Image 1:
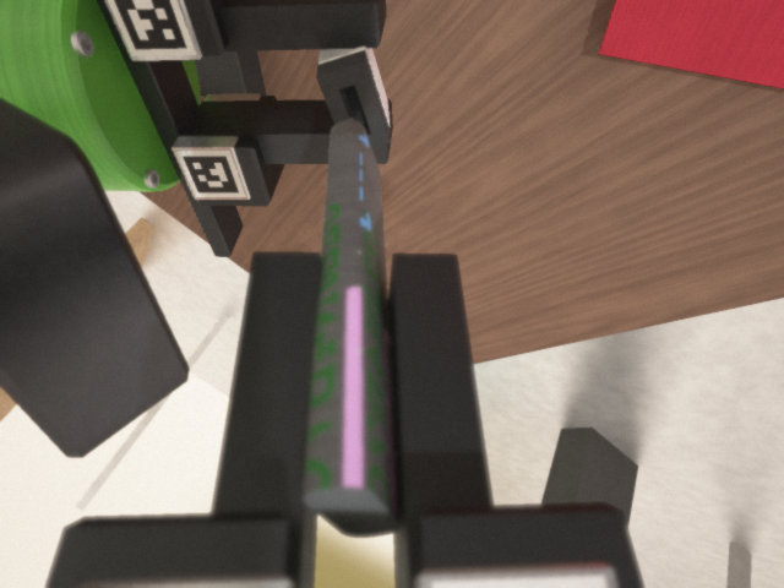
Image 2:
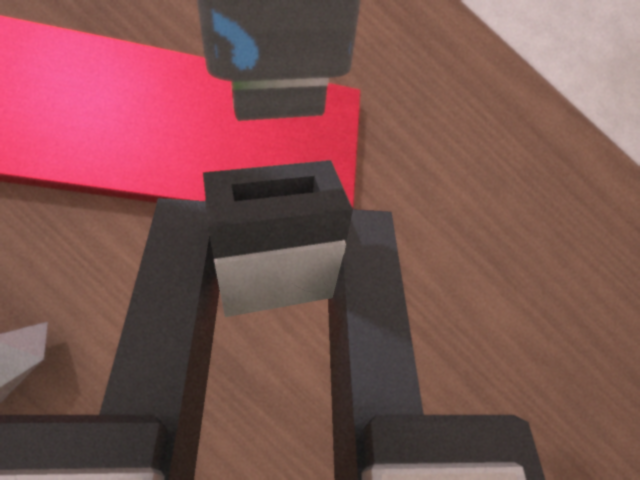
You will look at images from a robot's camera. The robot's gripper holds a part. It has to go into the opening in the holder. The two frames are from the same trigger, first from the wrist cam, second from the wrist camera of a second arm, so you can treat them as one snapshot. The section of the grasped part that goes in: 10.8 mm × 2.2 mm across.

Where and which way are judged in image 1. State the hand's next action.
It's lined up and straight, so push it straight in.

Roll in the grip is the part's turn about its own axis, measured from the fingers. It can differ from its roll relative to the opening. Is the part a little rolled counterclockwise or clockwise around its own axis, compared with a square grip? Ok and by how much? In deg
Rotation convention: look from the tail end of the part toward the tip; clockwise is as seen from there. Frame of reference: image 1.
19° counterclockwise

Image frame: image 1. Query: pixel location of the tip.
(356, 140)

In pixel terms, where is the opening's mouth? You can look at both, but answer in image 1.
(355, 112)

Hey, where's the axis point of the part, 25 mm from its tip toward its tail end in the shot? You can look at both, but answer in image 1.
(356, 213)

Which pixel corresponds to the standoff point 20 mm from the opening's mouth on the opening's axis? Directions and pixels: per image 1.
(355, 160)

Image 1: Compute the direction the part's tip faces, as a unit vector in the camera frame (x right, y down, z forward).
[-0.05, -0.73, 0.68]

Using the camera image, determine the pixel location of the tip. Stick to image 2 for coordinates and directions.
(279, 113)

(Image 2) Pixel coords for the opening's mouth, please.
(276, 188)

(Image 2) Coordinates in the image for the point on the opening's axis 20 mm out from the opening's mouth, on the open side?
(276, 43)

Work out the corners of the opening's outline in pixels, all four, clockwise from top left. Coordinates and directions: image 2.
(231, 184), (314, 175), (320, 191), (234, 201)

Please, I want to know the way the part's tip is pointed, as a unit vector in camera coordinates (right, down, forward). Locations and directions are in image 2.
[-0.08, 0.66, 0.74]

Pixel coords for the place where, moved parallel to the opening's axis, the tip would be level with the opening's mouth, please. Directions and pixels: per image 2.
(278, 187)

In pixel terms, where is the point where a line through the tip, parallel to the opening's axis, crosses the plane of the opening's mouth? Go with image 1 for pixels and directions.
(356, 114)
